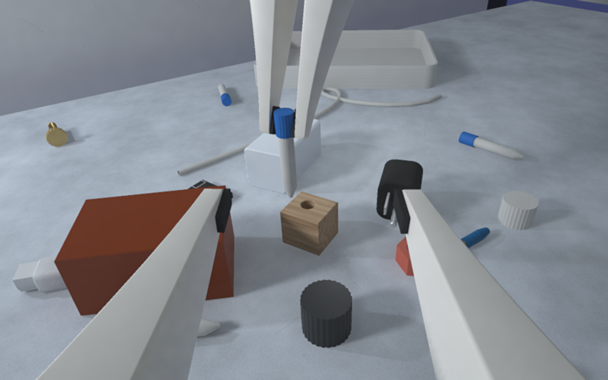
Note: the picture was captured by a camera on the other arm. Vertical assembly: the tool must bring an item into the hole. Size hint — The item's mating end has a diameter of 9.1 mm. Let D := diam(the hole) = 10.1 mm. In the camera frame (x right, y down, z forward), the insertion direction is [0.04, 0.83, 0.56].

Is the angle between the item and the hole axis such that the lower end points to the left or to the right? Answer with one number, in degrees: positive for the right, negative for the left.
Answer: +1
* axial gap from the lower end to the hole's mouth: 15.3 mm
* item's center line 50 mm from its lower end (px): (284, 125)
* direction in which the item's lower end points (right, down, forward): [0.05, 0.83, 0.56]
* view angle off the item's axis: 55 degrees
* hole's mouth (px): (308, 204)
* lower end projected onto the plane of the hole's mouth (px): (292, 216)
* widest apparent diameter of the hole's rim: 15 px
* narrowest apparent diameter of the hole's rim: 9 px
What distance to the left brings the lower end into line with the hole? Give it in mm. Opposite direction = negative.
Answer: -11.0
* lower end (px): (290, 197)
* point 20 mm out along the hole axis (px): (307, 179)
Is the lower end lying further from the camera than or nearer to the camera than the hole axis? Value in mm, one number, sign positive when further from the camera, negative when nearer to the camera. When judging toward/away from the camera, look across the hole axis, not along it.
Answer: -12.1
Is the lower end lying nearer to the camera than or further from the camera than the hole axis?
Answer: nearer
